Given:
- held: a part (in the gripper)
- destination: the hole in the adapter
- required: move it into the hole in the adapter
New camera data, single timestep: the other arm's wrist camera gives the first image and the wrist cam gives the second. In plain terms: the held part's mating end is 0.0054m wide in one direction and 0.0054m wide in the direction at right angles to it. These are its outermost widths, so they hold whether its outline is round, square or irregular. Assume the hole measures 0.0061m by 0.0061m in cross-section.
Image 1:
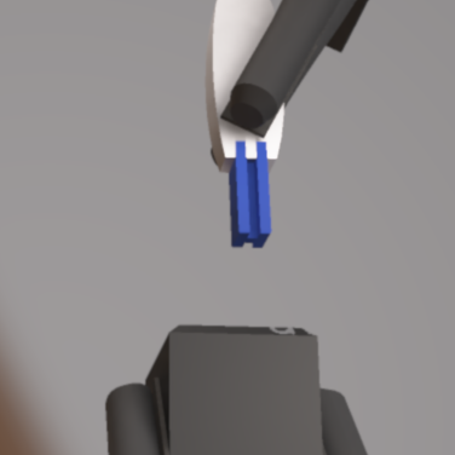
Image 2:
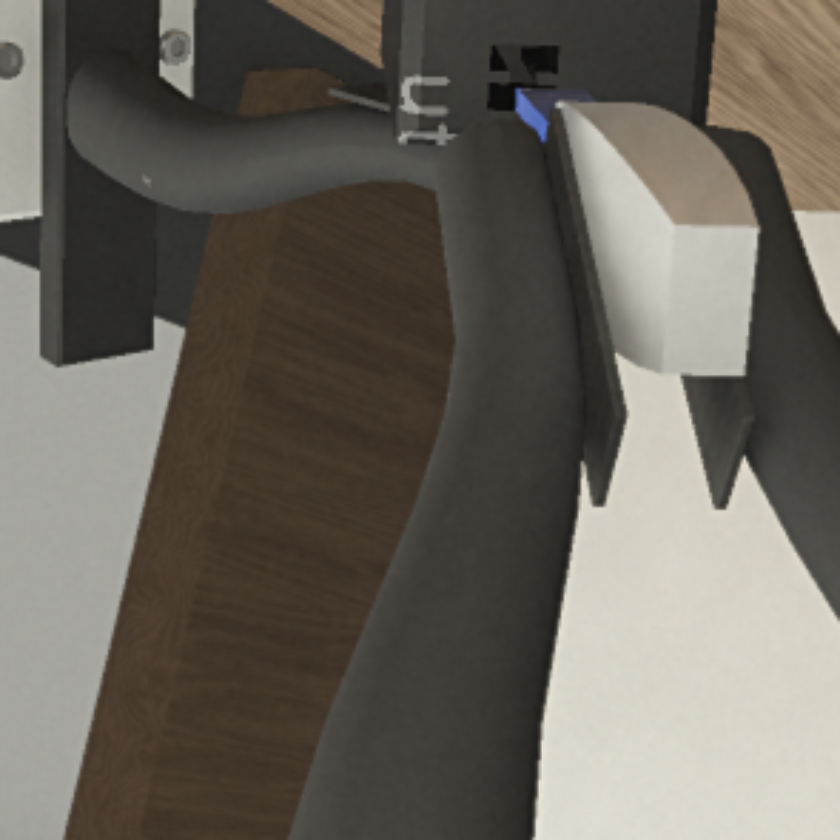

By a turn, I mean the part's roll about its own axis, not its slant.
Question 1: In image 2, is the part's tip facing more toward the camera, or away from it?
Away
